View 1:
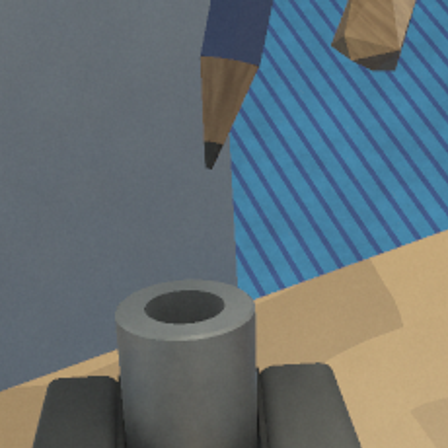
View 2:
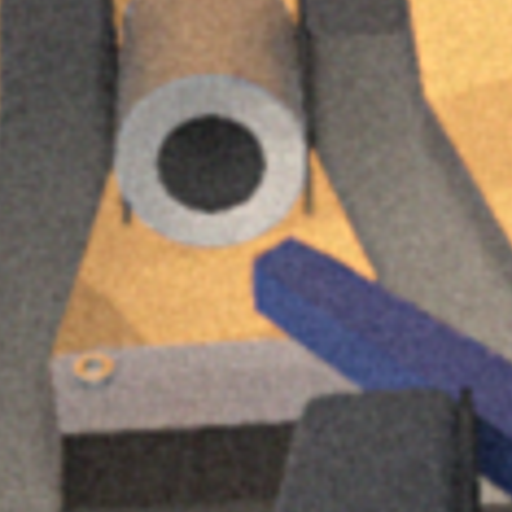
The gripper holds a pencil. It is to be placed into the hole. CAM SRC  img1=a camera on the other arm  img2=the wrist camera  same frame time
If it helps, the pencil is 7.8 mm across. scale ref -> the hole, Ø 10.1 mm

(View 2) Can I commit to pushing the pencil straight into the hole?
Not yet. Tilt the pencil's back end 14° left and 19° to the far side, pivoting on its leading end. Shift the pencil 3.6 mm left. Then push it straight in.
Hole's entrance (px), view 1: (184, 306)
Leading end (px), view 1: (208, 168)
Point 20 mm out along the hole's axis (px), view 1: (176, 148)
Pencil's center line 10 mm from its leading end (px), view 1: (226, 79)
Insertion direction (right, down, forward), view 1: [0.09, 0.84, 0.53]
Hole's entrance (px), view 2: (211, 164)
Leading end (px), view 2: (255, 258)
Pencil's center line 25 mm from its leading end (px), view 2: (337, 311)
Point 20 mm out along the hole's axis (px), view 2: (213, 272)
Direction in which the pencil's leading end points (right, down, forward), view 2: [-0.29, -0.28, 0.91]
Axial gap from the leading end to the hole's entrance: 17.4 mm
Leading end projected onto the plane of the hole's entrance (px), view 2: (251, 165)
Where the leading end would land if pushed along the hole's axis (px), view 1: (213, 305)
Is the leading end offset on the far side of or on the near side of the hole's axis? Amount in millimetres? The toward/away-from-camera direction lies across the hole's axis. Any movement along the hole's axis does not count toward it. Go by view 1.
Near side, 0.2 mm
